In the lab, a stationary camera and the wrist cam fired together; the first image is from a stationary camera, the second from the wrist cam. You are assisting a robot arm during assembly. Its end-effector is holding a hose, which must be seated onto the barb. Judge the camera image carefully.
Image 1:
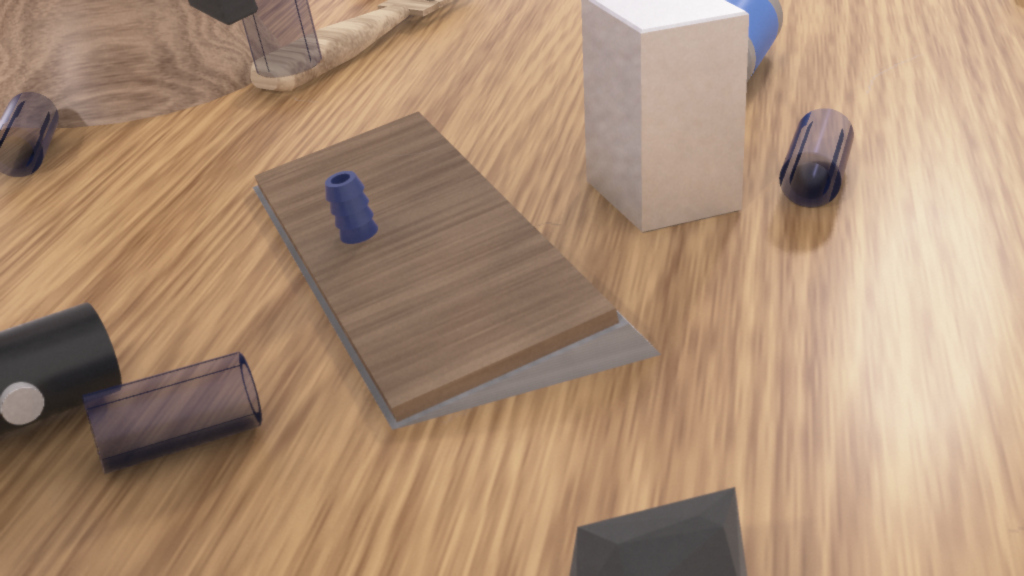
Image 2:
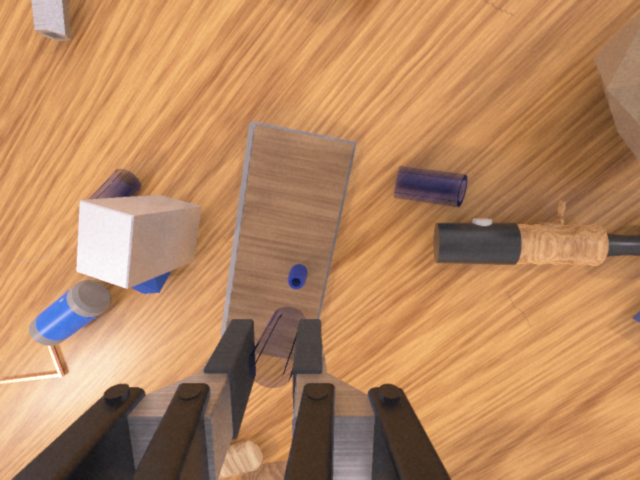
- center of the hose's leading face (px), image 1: (289, 65)
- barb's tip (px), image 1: (340, 178)
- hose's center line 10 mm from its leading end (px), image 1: (277, 18)
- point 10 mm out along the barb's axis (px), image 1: (326, 137)
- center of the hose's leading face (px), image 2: (289, 323)
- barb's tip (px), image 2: (295, 282)
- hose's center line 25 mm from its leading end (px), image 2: (271, 363)
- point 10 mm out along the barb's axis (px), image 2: (293, 290)
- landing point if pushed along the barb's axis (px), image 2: (296, 296)
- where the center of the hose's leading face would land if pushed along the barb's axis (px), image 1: (326, 169)
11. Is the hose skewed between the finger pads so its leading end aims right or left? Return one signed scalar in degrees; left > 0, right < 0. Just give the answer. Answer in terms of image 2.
-6.9
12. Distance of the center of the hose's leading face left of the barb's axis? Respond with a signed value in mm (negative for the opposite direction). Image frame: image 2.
-2
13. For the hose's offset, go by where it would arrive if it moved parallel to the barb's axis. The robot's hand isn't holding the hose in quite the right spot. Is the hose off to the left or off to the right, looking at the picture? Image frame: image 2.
It's off to the right.
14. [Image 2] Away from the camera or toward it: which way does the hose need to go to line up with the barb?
toward
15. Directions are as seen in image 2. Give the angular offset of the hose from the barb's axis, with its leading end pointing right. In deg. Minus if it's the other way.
4.4
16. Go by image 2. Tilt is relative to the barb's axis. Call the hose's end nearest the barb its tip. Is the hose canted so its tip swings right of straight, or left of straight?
Right
